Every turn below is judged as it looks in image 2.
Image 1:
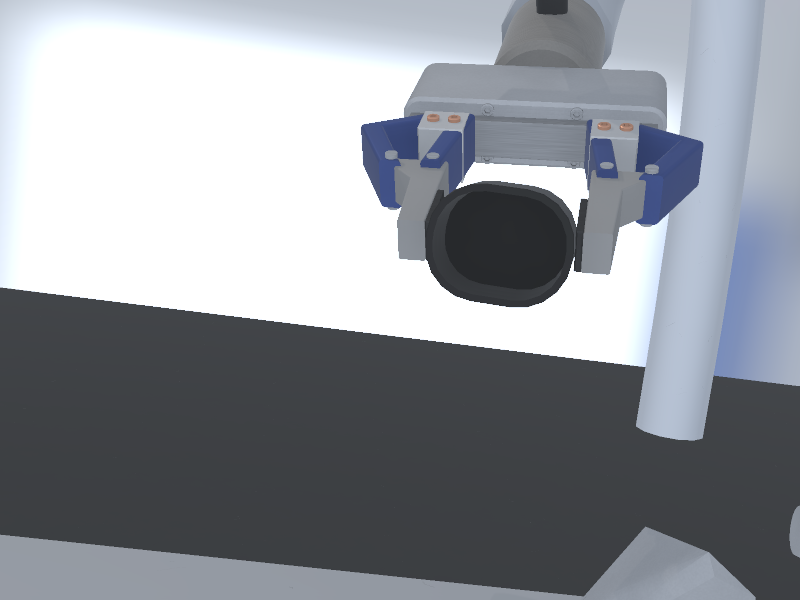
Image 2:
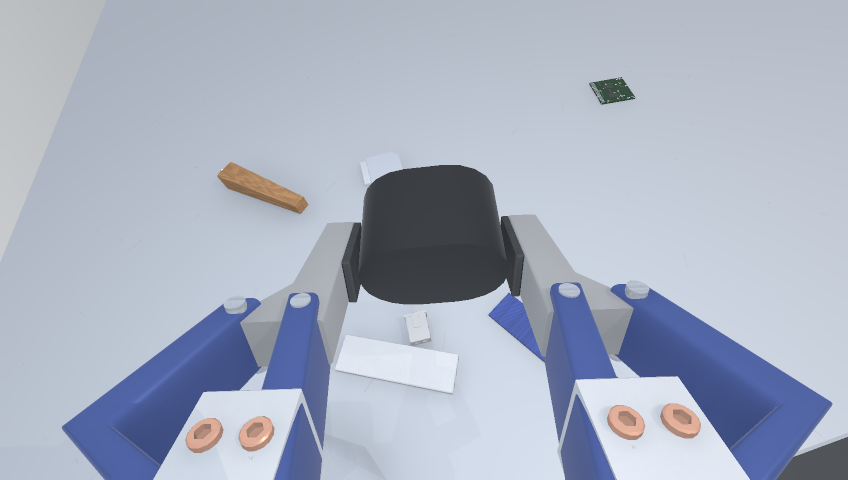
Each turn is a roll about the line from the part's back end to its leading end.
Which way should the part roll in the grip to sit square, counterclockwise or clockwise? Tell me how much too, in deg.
4° clockwise
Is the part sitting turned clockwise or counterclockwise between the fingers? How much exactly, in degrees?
4° counterclockwise
